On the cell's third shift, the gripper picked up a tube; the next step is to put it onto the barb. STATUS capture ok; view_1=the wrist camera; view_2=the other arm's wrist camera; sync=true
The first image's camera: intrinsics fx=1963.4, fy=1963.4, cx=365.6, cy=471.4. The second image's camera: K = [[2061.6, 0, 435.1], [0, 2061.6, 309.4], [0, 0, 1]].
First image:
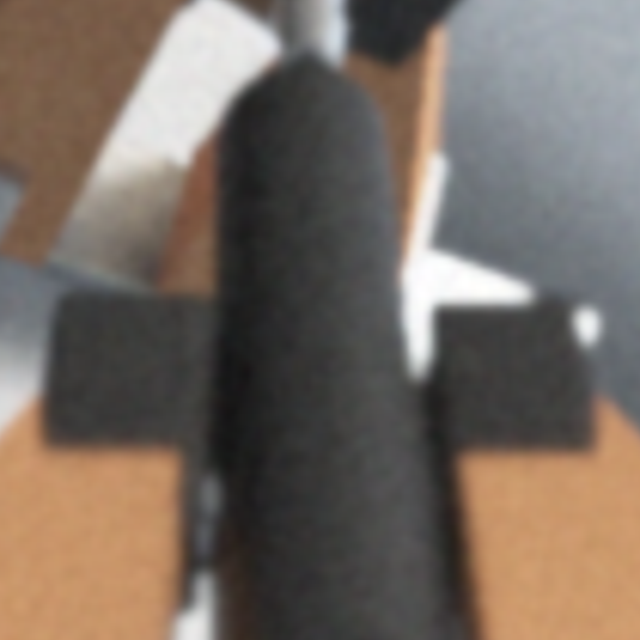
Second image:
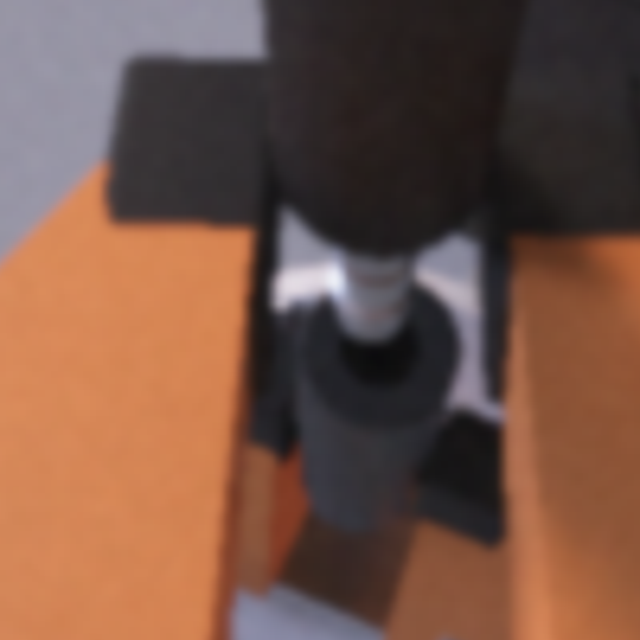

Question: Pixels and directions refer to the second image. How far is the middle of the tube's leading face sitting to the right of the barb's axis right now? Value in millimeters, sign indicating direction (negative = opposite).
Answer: +1

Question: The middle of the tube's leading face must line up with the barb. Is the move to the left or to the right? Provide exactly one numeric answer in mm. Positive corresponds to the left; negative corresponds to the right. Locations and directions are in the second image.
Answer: +1

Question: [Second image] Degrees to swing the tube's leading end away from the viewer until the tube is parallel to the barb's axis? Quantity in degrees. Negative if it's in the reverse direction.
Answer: +3
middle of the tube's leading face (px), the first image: (299,138)
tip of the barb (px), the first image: (308,69)
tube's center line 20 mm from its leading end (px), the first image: (310,307)
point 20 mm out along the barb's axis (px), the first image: (309,227)
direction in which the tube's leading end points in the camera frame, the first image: [-0.06, -0.60, 0.80]
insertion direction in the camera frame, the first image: [-0.03, -0.63, 0.78]
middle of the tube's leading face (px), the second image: (380,348)
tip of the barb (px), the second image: (371,308)
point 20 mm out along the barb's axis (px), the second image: (366,388)
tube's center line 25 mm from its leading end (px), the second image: (369,417)
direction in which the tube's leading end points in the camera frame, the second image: [0.06, -0.23, -0.97]
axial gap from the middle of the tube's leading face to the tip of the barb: 10 mm
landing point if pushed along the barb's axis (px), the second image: (384,303)
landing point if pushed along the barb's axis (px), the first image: (299,60)
